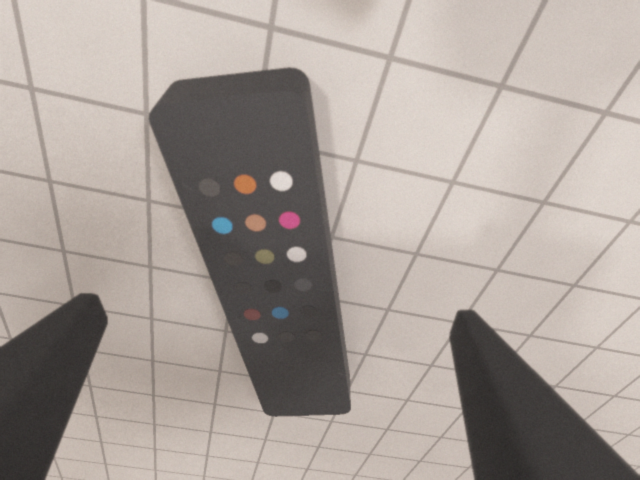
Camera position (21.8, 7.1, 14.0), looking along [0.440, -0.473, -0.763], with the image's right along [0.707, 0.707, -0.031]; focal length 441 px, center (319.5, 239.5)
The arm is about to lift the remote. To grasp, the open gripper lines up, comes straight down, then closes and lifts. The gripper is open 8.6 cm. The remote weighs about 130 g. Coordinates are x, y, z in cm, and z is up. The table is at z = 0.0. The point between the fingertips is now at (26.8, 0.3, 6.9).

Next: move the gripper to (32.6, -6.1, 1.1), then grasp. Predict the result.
It's held firmly, and lifts cleanly.

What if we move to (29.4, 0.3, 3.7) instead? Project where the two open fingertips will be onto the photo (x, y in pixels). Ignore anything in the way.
(216, 271) and (479, 282)

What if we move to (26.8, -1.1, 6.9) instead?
(77, 332) and (405, 346)

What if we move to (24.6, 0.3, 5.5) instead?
(43, 220) and (390, 235)

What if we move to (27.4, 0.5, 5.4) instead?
(146, 273) and (458, 286)
